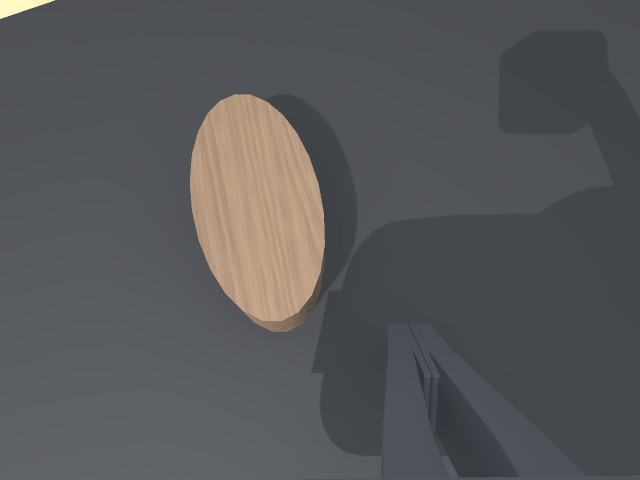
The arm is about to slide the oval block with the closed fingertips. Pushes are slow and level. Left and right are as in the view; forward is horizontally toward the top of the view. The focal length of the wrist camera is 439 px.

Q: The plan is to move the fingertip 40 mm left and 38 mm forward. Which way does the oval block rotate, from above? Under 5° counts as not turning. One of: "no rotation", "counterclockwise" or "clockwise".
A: clockwise
